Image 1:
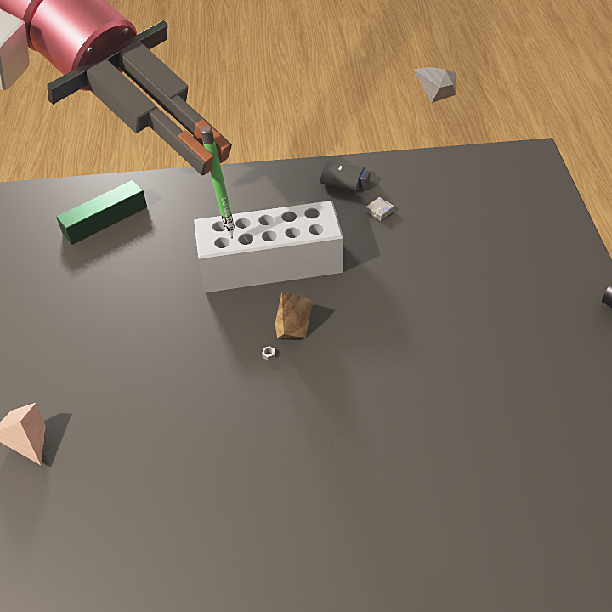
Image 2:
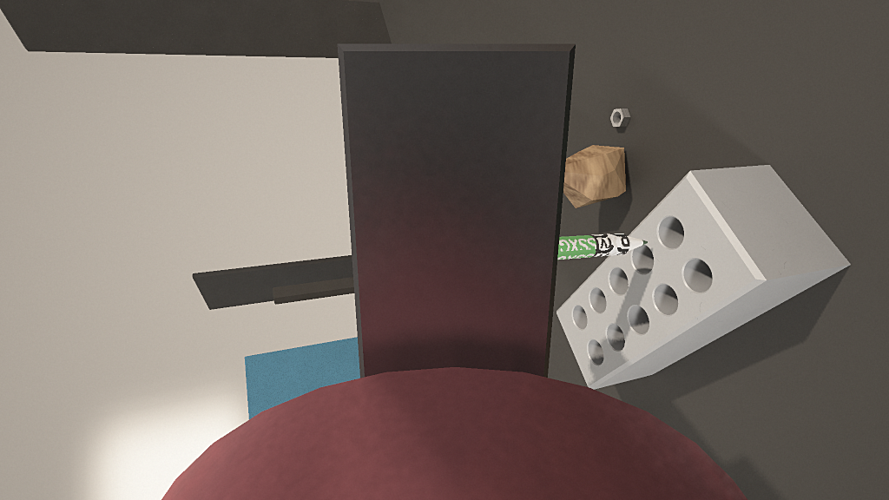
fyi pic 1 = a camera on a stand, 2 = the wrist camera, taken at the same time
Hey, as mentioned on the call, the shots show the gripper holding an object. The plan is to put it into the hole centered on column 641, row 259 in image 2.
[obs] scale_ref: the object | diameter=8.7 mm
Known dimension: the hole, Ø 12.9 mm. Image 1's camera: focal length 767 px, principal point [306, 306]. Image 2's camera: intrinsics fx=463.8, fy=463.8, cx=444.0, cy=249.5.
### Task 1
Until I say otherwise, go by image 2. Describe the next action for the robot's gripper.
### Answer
Swing the object's rear end 3 degrees down in the image and 3 degrees farther from the camera, pivoting on its leading end. Shift the object 0.007 m down in the image and 0.009 m farther from the camera. Then guide it straight in.
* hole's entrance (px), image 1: [246, 239]
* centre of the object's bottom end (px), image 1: [232, 238]
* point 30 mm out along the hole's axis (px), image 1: [242, 212]
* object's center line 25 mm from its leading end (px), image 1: [227, 217]
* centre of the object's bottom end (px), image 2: [646, 242]
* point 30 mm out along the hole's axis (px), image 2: [583, 267]
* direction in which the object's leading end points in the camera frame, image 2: [0.93, -0.06, 0.37]
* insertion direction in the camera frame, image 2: [0.94, -0.11, 0.33]
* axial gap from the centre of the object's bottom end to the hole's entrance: 0.004 m
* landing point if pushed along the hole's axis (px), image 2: [655, 241]
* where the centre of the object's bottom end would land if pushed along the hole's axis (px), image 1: [232, 242]
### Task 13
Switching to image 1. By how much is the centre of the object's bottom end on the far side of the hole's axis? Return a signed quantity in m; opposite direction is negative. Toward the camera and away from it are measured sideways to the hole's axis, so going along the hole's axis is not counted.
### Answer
-0.002
